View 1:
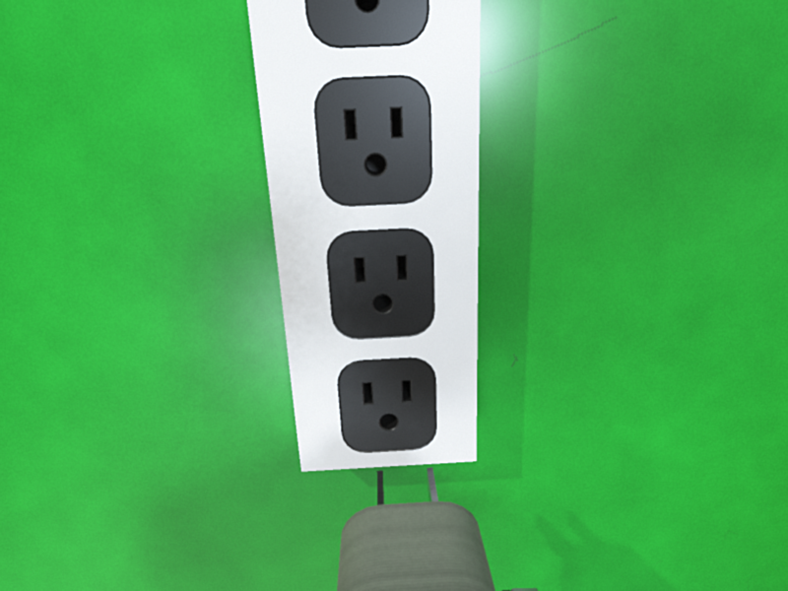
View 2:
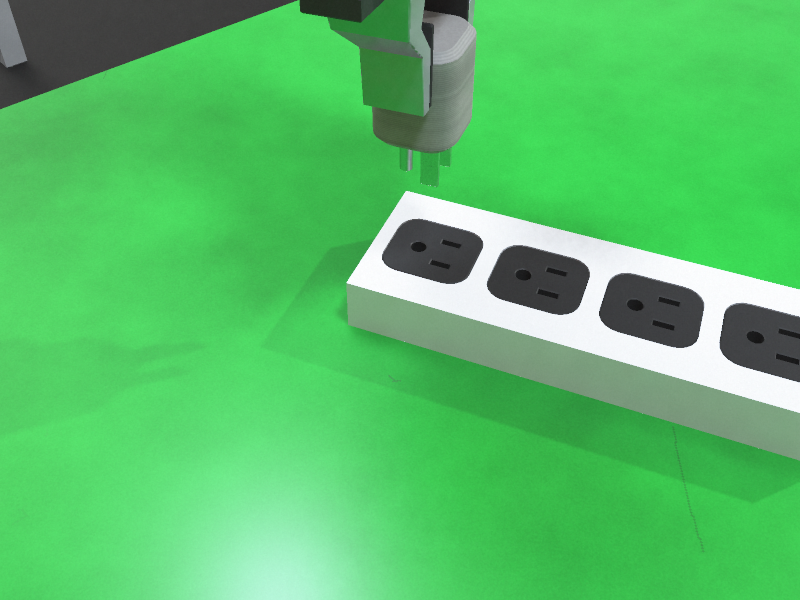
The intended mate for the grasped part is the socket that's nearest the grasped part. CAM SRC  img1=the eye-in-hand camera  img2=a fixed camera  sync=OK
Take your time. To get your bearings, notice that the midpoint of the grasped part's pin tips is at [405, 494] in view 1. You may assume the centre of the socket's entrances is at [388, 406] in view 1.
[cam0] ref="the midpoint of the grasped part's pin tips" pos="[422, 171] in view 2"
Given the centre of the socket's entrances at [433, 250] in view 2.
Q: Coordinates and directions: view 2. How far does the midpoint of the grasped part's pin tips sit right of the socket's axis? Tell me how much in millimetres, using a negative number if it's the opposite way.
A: -5

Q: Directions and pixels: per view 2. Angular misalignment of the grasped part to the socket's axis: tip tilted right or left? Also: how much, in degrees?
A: 1.2° right

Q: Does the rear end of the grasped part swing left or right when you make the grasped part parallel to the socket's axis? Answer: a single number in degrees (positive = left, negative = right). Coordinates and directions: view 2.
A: -1.2

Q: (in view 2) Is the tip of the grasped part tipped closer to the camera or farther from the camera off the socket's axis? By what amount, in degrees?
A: 0.5° closer

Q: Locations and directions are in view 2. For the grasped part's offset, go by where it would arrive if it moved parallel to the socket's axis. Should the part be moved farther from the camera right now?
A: Yes

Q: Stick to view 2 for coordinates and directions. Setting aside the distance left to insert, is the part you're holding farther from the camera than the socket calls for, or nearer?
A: Nearer

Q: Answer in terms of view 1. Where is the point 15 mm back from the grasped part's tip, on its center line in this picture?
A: [409, 539]

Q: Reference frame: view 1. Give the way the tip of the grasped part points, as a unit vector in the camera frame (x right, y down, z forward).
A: [-0.04, -0.32, 0.95]

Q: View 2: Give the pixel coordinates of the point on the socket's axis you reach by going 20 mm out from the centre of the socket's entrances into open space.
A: [435, 208]

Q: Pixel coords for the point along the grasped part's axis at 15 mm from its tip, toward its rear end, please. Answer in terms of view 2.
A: [422, 134]

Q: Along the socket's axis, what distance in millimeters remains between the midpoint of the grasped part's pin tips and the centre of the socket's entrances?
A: 37 mm

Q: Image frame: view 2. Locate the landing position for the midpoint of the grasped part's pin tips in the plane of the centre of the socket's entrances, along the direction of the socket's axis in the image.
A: [419, 252]

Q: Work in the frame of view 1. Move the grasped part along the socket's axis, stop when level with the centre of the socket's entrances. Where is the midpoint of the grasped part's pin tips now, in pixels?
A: [399, 417]
